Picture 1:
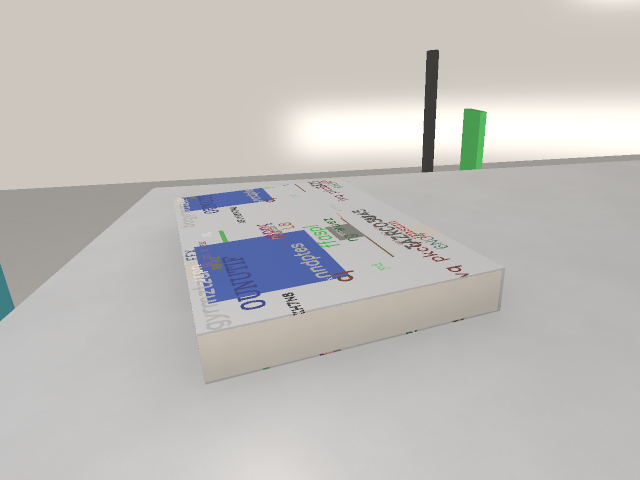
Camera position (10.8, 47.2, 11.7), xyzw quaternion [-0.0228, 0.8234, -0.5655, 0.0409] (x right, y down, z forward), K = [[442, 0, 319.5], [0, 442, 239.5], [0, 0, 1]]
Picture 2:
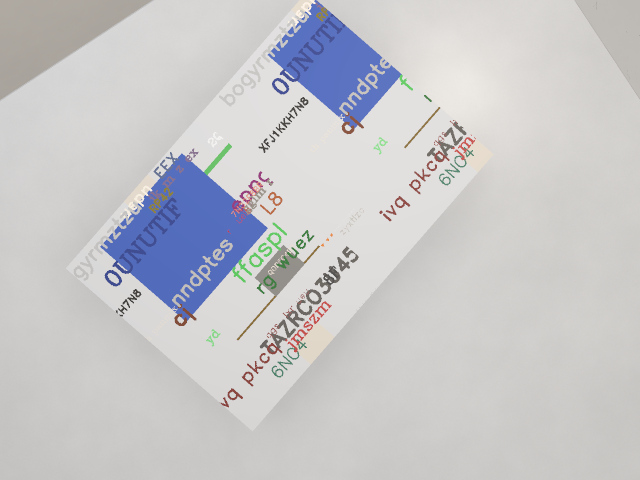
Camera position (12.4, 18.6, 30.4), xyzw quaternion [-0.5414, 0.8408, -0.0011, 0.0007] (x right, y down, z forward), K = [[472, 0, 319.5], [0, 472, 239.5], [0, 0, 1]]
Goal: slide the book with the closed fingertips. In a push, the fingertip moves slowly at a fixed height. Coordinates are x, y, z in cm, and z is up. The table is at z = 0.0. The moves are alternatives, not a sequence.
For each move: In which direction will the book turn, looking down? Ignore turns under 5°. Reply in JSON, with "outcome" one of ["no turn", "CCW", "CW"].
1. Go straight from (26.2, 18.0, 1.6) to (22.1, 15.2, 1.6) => {"outcome": "CW"}
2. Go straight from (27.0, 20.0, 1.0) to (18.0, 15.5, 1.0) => {"outcome": "CW"}
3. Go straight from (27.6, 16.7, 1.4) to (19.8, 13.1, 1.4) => {"outcome": "CW"}
